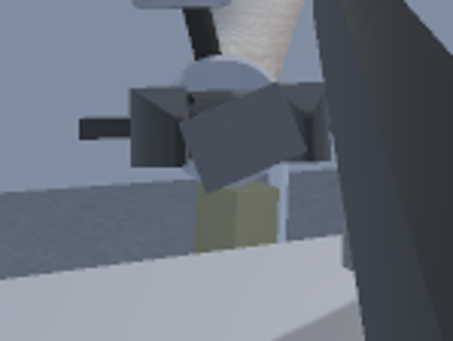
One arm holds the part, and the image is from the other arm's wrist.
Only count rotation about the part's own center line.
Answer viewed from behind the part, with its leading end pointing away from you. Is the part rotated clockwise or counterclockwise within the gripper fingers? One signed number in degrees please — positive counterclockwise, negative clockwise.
-21
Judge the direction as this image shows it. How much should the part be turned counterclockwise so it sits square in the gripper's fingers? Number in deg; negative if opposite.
-21
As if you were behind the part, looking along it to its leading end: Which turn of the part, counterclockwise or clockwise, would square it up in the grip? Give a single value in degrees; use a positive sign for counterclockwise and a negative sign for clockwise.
21
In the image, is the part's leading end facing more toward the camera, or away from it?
Toward
